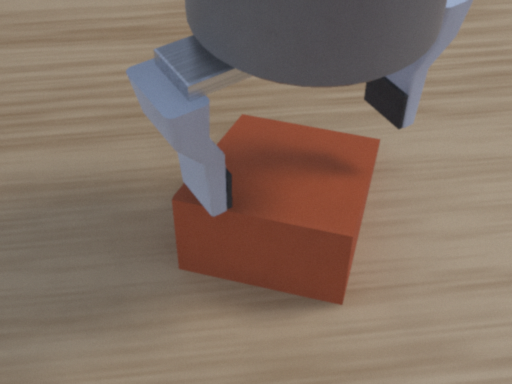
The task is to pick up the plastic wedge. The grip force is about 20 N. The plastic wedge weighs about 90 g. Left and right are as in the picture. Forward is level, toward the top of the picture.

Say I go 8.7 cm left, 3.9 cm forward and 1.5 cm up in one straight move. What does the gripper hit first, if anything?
Nothing
